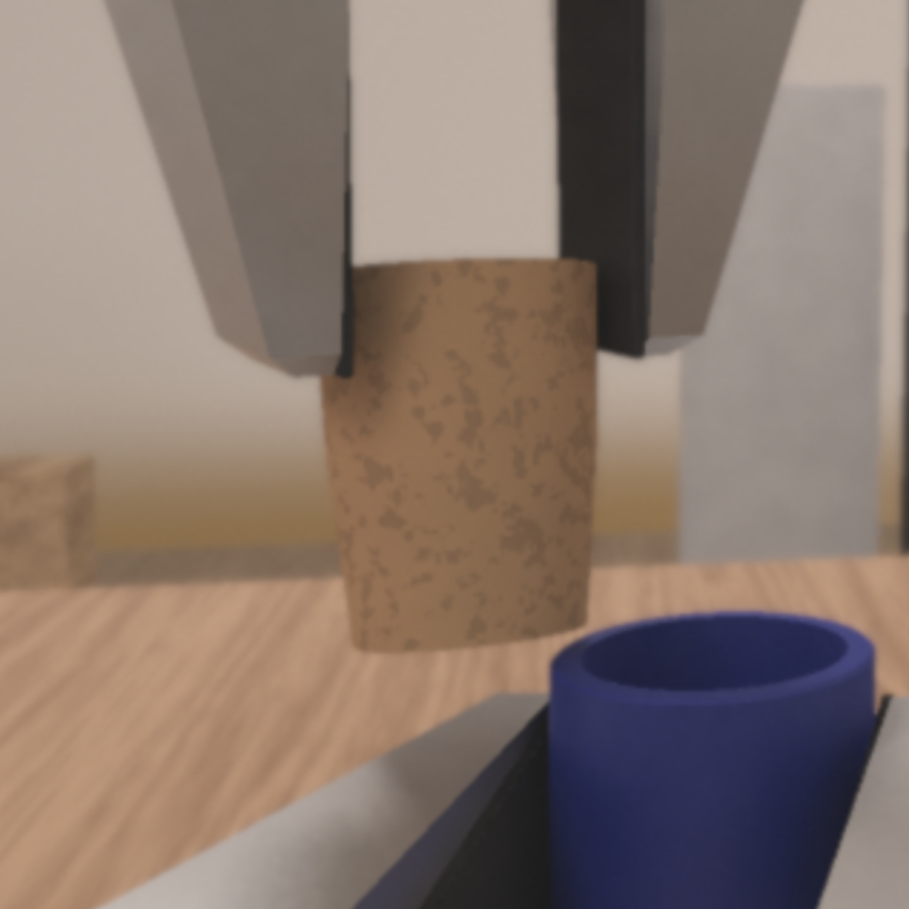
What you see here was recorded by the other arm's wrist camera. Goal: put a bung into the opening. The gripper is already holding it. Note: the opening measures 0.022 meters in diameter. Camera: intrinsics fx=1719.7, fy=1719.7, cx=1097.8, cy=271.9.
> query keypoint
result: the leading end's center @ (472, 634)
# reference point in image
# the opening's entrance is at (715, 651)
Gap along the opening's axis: 1.5 mm

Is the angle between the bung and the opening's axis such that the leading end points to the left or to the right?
Right

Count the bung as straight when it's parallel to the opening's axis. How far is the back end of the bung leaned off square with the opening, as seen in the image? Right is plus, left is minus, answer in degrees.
-2°
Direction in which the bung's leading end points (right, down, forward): [0.07, 1.00, -0.07]
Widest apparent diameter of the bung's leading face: 235 px
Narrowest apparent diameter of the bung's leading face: 25 px
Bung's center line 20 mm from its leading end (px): (462, 393)
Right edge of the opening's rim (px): (846, 642)

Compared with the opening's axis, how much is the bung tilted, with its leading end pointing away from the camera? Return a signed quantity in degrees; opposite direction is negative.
-8

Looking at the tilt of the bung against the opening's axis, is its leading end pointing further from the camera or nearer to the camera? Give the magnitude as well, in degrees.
8° nearer
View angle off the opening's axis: 74°
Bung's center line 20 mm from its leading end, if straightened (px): (470, 395)
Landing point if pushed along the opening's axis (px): (473, 653)
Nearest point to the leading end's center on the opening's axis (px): (715, 633)
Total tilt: 9°
